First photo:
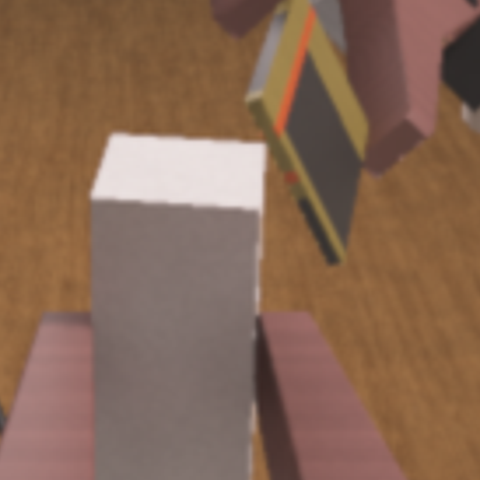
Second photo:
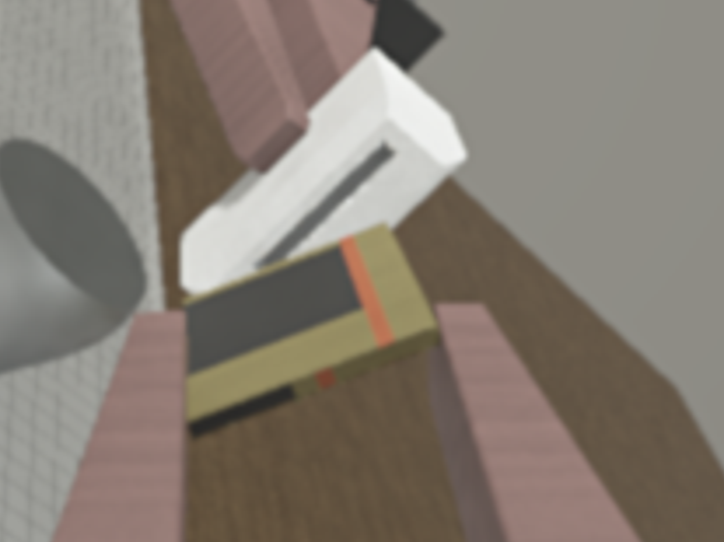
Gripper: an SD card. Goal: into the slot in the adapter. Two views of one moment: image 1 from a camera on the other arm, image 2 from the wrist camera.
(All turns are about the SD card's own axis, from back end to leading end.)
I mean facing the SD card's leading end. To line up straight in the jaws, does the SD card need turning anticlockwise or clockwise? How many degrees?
20° anticlockwise
